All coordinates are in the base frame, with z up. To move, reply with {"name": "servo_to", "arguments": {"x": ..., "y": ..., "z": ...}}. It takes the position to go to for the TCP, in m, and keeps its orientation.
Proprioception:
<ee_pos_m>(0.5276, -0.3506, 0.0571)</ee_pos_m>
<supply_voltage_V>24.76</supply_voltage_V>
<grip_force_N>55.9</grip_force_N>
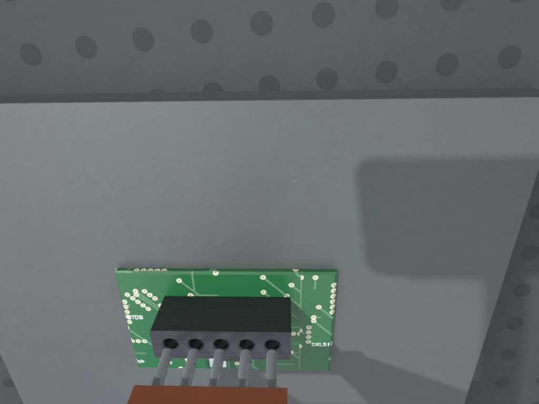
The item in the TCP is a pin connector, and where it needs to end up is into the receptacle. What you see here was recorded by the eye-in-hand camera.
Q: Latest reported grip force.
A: 55.9 N
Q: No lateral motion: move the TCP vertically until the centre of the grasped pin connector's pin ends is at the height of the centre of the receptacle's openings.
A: {"name": "servo_to", "arguments": {"x": 0.5276, "y": -0.3506, "z": 0.0546}}
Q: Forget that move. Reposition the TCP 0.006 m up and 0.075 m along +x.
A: {"name": "servo_to", "arguments": {"x": 0.6026, "y": -0.3506, "z": 0.0631}}
